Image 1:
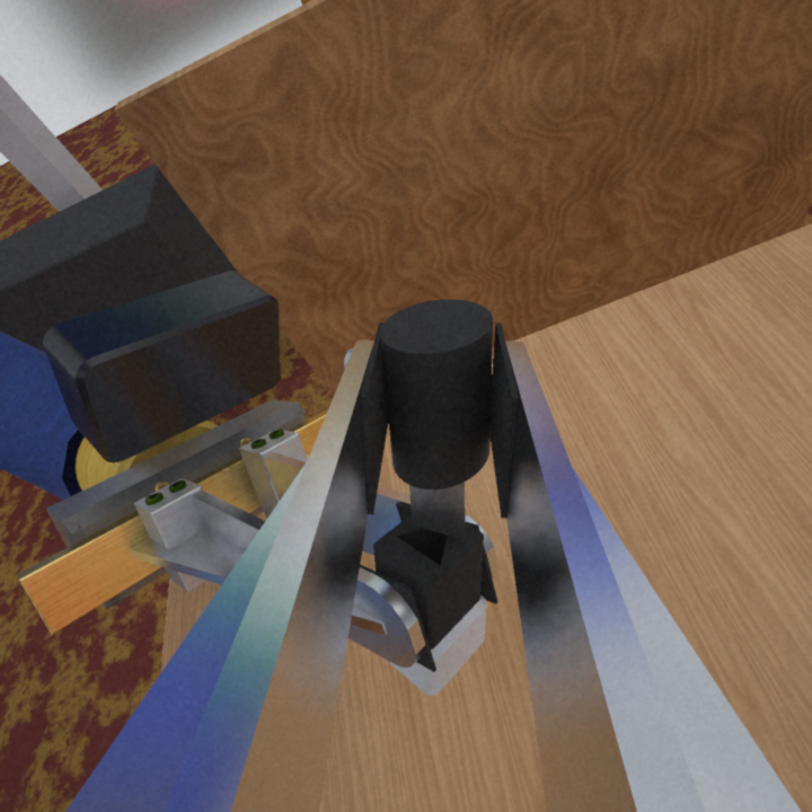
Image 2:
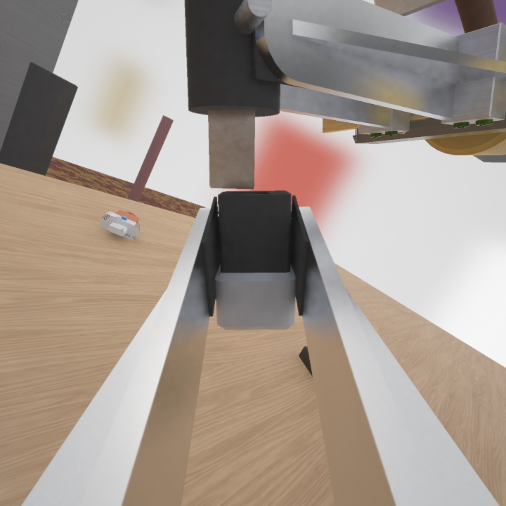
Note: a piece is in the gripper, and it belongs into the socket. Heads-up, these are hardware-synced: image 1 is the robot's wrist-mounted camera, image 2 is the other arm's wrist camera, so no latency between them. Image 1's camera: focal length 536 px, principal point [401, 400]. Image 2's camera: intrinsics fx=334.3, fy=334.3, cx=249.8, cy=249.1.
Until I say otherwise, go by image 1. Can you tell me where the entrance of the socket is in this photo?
[428, 540]

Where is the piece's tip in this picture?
[444, 522]

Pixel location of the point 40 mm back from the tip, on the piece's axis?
[438, 359]

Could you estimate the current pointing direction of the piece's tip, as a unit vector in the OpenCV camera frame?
[0.07, 0.85, 0.52]

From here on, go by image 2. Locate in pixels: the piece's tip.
[235, 187]

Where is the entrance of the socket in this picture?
[254, 192]

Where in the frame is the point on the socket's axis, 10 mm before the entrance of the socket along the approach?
[254, 154]

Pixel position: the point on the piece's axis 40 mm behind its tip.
[234, 20]

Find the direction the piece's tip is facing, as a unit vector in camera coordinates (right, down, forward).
[-0.01, 0.97, 0.25]

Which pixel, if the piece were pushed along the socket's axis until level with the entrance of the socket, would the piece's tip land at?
[235, 192]

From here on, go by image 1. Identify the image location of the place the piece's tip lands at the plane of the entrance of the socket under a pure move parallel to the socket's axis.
[444, 526]

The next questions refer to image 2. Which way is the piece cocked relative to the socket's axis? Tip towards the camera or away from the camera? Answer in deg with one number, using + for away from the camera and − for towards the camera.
+1.1

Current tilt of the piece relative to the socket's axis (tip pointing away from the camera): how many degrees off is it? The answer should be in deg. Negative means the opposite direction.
+1.1

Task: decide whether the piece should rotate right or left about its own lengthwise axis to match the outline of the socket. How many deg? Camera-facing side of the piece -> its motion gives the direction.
left, 18.4°

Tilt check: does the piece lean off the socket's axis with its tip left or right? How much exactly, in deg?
left, 1.3°
